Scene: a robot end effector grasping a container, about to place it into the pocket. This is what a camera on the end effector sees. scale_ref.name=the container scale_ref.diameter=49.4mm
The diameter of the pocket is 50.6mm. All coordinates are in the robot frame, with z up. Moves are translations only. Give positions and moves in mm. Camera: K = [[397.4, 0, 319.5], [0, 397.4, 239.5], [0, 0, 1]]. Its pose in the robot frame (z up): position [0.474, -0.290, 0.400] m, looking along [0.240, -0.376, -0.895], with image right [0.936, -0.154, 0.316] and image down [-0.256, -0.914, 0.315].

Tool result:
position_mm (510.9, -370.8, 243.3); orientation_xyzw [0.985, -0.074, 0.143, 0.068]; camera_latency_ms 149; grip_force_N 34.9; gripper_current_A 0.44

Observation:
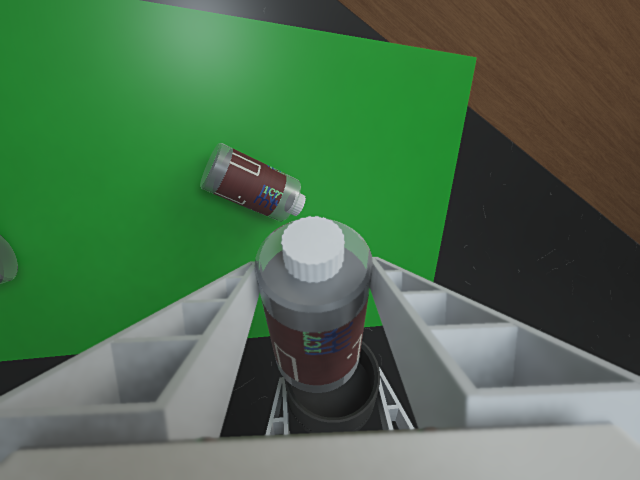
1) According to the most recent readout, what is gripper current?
0.44 A
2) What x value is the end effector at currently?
510.9
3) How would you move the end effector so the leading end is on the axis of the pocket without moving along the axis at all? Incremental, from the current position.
(5.5, -4.7, 9.5)
